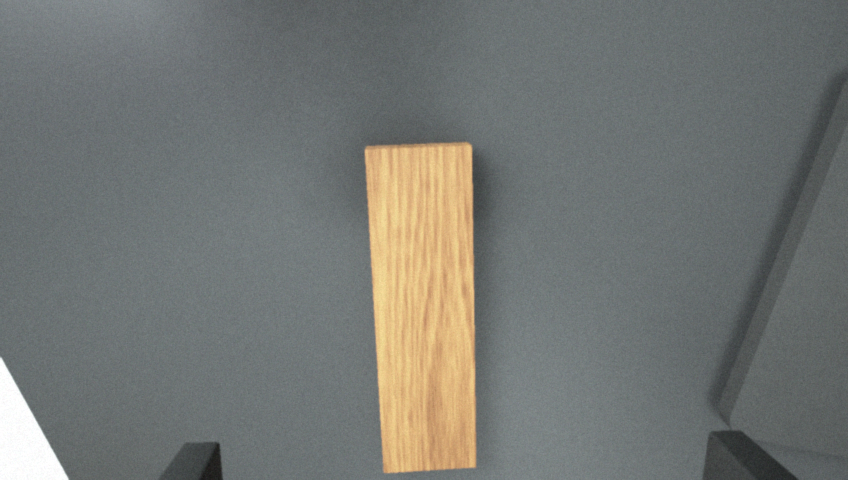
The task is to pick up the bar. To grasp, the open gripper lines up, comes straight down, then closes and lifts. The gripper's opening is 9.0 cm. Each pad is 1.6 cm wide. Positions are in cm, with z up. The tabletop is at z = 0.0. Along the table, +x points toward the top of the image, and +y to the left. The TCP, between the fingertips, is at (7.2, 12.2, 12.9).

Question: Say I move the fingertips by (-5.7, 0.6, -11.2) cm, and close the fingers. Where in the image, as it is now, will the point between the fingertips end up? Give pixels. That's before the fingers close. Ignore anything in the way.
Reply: (415, 421)

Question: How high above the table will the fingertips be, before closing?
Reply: 1.7 cm

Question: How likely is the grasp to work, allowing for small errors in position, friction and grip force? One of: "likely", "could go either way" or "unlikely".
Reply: unlikely
